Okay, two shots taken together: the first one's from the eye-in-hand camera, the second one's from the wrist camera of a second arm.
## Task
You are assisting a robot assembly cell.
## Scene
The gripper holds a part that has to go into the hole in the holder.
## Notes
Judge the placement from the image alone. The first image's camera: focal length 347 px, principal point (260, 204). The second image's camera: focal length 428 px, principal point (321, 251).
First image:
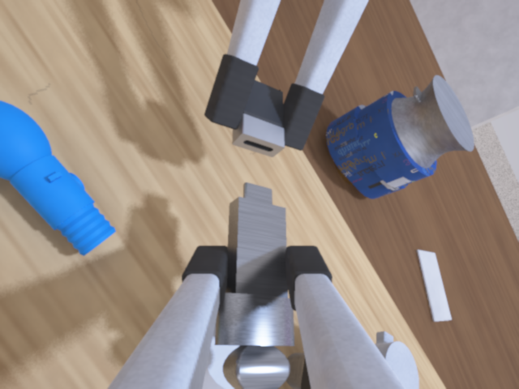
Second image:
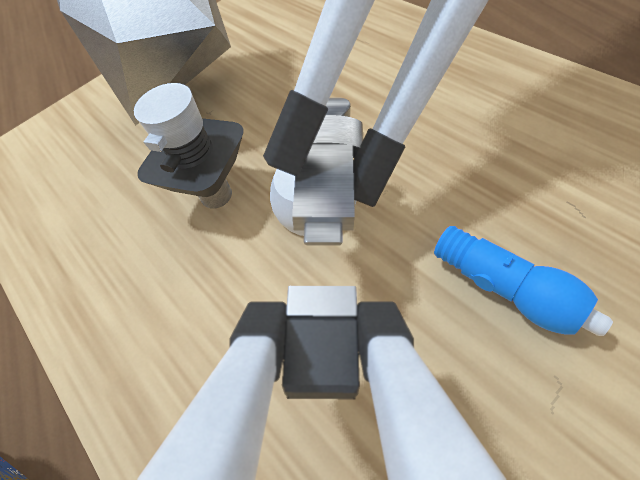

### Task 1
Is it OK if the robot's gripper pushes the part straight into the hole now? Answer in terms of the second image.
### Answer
Yes. It's lined up and straight, so slide it straight in.
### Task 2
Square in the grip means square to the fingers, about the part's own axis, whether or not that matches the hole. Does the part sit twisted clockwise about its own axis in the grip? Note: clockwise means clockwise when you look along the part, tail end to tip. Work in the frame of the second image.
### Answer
yes
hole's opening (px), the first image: (258, 146)
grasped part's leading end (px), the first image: (258, 186)
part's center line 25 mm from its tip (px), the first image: (257, 266)
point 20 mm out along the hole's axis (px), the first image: (258, 202)
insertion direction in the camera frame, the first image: [0.00, -0.92, 0.39]
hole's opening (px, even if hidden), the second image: (322, 293)
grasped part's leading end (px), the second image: (323, 243)
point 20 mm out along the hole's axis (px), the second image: (323, 226)
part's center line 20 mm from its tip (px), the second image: (324, 185)
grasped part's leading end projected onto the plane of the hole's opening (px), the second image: (322, 293)
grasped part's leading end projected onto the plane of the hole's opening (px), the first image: (258, 146)
